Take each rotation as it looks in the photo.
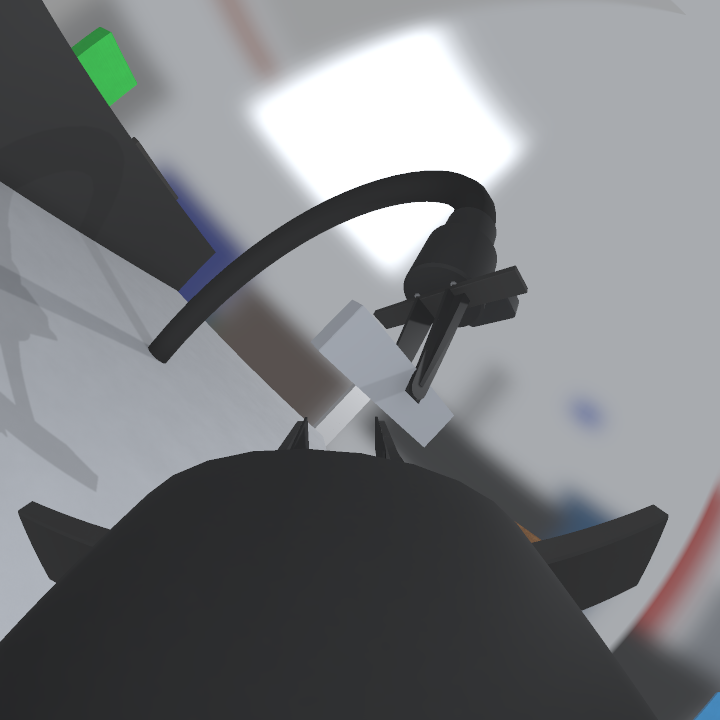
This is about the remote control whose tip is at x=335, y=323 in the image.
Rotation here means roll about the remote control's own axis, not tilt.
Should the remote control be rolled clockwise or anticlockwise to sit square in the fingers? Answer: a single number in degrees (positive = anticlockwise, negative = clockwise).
30
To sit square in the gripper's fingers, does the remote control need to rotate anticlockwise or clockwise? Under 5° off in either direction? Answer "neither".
anticlockwise
